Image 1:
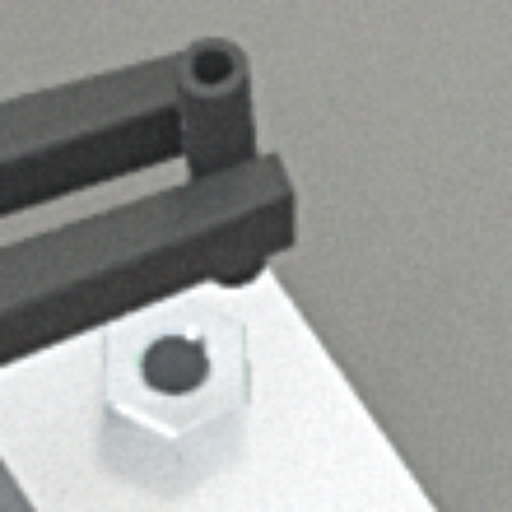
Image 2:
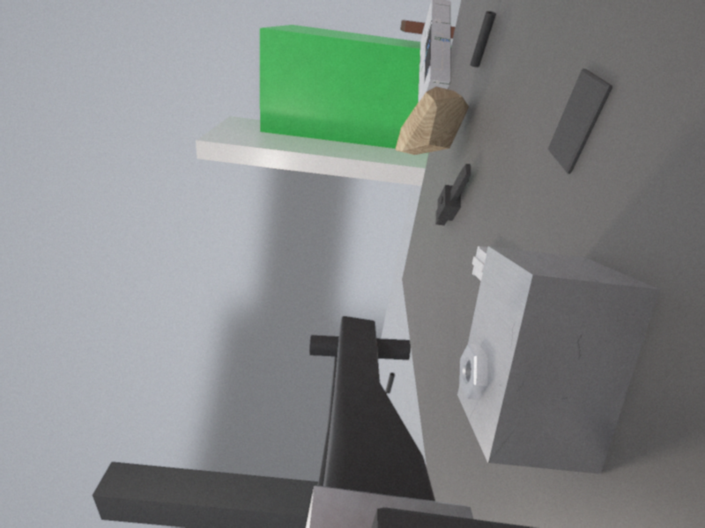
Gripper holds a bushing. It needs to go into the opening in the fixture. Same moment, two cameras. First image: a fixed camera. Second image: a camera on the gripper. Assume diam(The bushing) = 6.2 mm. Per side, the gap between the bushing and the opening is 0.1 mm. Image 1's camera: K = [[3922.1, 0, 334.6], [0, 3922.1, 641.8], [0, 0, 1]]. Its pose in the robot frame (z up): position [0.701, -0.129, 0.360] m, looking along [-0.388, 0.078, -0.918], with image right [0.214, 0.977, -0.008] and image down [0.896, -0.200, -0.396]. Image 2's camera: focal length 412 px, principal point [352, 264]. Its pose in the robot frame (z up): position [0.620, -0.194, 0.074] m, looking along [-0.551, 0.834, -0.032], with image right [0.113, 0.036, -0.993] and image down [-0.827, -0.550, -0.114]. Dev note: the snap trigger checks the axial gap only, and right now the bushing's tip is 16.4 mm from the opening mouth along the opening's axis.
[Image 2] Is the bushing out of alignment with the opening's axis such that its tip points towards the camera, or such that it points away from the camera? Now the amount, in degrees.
Towards, 2°
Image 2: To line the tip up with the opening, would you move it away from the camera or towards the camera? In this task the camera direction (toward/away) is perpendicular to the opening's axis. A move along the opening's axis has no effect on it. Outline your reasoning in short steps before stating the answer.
Image 2: tip at [408, 349], opening at [466, 370]
Image 1: tip at [233, 259], opening at [174, 361]
Let g be the gap along the axis, d the offset away from image 2's camera, and s the offset downward in image 2
s ≈ -4.2 mm
In image 2 it looks 17.0 mm out along the axis: 0.95 g + 0.32 d + 0.01 s = 17.0
In image 1 it looks 6.2 mm across the axis (right is positive): 0.62 d - 0.79 s = 6.2
Solving: g = 16.4 mm, d = 4.6 mm
Answer: Towards
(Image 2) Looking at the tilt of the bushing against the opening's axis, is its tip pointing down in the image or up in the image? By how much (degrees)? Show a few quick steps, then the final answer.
Tip at [408, 349]
20 mm back along its center line: [342, 346]
If it were straight, that would be at [343, 342]
The difference has a component of 3.8 px down in the image
At about 3.38 px/mm, that's 3.8 / 3.38 = 1.1 mm
Its tail end leans asin(1.1 / 20) = 3° that way, so its tip points up in the image
Answer: Up, 3°
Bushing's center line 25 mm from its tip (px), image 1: [215, 100]
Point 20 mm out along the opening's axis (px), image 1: [164, 257]
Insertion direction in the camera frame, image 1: [0.01, 0.40, 0.92]
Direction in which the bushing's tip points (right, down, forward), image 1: [0.04, 0.45, 0.89]
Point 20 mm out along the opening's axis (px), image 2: [398, 363]
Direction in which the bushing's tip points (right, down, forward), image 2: [1.00, 0.05, 0.01]
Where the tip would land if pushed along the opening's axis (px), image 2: [462, 355]
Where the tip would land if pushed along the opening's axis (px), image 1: [239, 344]
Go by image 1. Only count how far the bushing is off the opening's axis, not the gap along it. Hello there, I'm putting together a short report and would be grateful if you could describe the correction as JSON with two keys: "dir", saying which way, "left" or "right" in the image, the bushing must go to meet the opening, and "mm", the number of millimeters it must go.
{"dir": "left", "mm": 6.2}
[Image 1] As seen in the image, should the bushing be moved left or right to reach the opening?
Left
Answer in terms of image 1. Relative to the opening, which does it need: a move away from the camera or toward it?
toward
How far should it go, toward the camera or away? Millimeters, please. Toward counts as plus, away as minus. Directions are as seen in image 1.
+1.3 mm
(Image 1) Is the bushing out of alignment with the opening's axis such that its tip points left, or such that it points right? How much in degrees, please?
Right, 1°
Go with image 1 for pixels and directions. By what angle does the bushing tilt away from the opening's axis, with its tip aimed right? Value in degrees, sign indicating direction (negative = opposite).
1
